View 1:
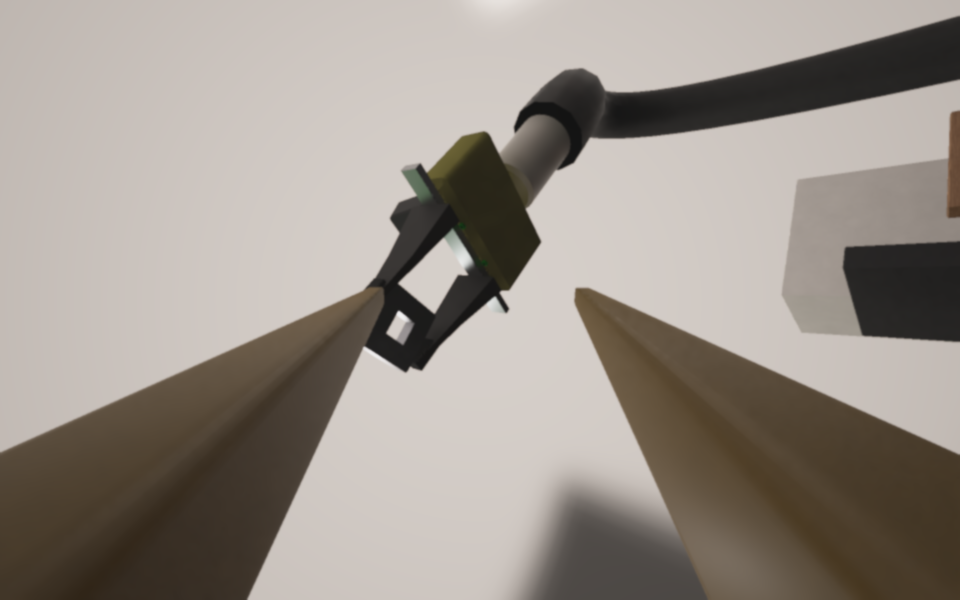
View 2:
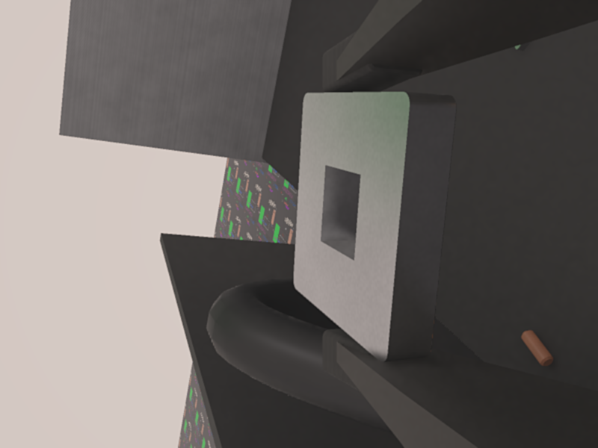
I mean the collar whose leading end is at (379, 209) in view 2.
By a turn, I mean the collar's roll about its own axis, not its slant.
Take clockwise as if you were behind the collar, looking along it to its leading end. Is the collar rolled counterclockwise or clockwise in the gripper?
Clockwise
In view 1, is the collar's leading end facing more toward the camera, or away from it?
Toward
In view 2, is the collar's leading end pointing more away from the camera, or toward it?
Away
